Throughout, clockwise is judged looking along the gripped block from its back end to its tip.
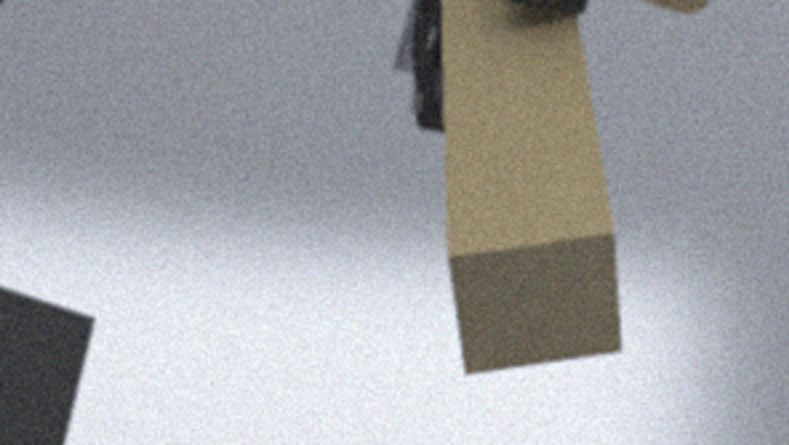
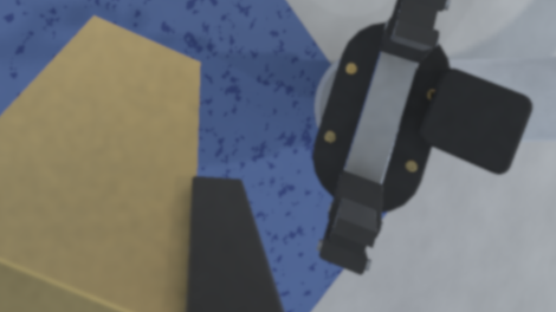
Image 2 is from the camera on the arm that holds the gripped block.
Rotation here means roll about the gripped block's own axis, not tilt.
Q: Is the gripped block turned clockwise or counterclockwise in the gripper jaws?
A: clockwise
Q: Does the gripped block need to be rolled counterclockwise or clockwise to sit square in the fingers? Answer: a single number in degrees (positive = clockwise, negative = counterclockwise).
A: -20
